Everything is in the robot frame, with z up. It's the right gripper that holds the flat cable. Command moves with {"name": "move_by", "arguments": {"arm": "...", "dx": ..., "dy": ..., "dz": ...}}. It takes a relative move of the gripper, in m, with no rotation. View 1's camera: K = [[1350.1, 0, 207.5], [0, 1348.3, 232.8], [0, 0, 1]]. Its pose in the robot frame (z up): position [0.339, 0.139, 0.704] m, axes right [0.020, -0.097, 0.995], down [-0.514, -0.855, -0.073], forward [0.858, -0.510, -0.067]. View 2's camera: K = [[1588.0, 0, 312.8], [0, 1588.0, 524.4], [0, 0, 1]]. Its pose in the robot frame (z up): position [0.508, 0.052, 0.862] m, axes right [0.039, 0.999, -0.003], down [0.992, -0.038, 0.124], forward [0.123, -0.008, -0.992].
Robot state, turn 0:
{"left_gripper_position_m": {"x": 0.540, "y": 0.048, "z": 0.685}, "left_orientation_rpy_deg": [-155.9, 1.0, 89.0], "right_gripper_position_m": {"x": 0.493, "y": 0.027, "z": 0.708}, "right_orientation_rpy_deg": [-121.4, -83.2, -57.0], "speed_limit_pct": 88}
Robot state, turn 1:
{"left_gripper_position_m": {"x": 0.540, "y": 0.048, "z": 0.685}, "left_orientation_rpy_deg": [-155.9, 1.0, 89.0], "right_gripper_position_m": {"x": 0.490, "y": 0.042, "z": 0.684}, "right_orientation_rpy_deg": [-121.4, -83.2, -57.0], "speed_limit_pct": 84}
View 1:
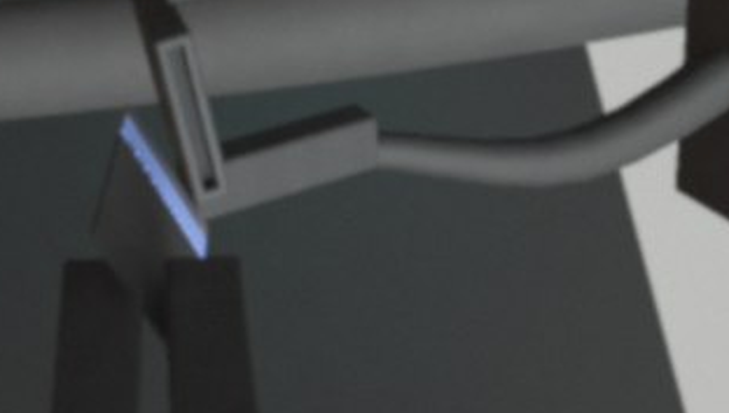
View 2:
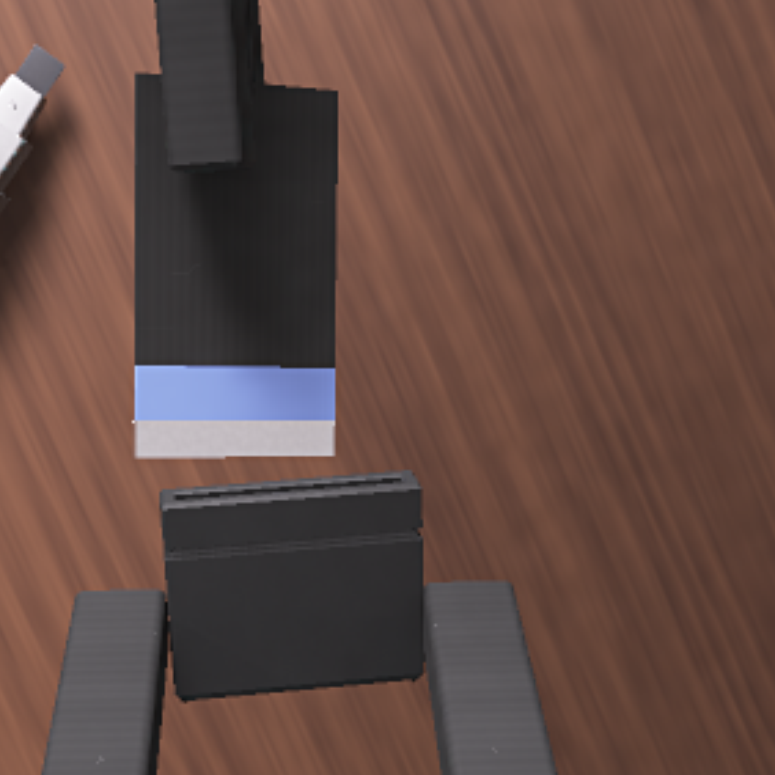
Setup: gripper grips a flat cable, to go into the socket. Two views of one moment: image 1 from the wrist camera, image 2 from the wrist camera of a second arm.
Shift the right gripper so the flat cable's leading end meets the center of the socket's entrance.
{"name": "move_by", "arguments": {"arm": "right", "dx": 0.003, "dy": 0.006, "dz": 0.005}}
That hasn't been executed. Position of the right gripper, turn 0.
{"x": 0.493, "y": 0.027, "z": 0.708}
